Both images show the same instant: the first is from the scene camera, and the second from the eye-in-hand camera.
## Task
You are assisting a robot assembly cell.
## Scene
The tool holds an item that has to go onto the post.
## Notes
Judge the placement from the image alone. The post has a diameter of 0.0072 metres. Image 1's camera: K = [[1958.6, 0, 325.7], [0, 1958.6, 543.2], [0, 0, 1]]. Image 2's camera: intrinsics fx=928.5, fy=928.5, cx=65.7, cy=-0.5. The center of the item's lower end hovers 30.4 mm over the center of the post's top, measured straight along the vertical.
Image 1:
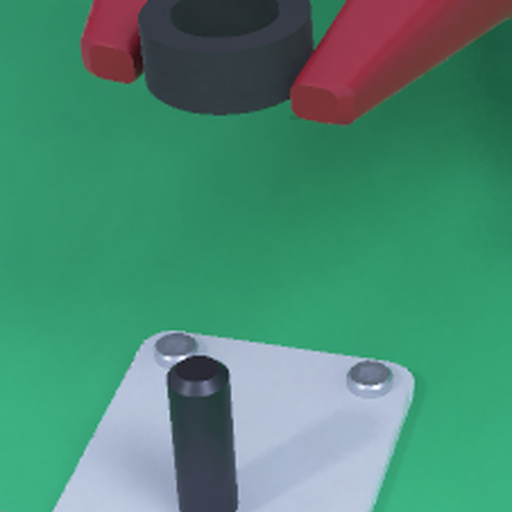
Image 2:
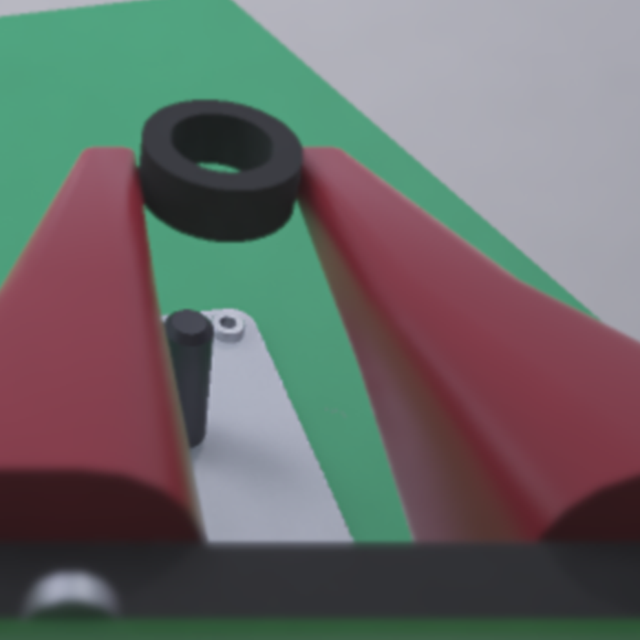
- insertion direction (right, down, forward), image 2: [0.00, 0.92, 0.40]
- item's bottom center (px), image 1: [230, 75]
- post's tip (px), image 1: [197, 368]
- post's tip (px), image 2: [189, 321]
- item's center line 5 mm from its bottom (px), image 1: [226, 31]
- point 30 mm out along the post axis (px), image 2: [201, 138]
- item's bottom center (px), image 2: [214, 193]
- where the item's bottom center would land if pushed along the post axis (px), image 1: [244, 306]
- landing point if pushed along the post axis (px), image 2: [199, 390]
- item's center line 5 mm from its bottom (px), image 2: [219, 157]
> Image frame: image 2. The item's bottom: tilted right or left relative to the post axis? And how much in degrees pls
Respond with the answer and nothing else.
left, 3°
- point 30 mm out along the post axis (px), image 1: [178, 137]
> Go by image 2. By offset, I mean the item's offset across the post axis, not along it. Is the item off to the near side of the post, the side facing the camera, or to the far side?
near
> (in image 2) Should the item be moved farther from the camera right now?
Yes
